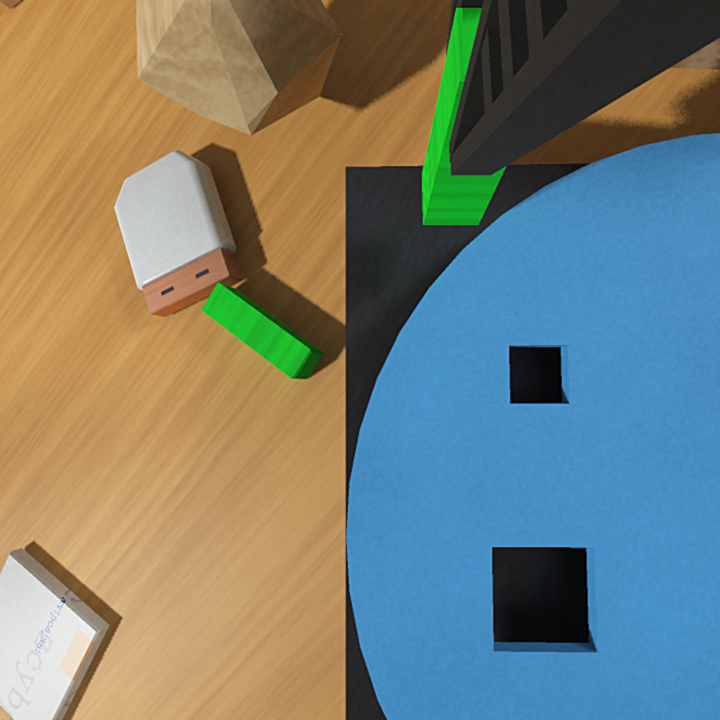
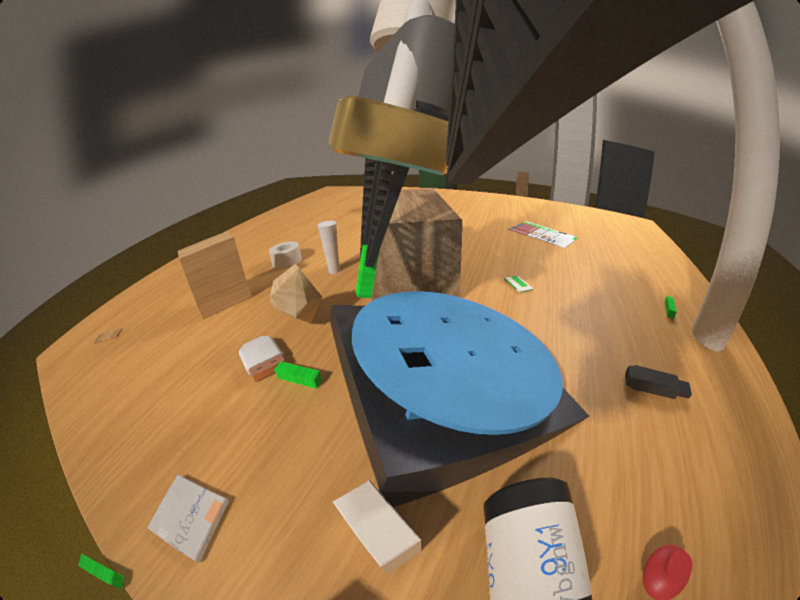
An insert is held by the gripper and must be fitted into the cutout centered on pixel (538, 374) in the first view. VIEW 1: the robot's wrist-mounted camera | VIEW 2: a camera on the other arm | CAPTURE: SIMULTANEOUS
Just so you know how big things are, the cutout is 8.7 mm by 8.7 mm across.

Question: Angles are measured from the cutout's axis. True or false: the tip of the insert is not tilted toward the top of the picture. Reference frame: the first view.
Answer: True
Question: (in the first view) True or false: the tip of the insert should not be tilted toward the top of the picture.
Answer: False
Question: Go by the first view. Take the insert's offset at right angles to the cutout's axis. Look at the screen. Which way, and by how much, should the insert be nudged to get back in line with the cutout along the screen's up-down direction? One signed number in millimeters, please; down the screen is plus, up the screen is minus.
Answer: +26 mm
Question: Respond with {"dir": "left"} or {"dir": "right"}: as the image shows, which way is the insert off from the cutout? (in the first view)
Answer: {"dir": "left"}
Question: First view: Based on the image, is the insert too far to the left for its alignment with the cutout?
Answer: Yes
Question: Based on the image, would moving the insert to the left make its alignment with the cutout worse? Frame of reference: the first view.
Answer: Yes
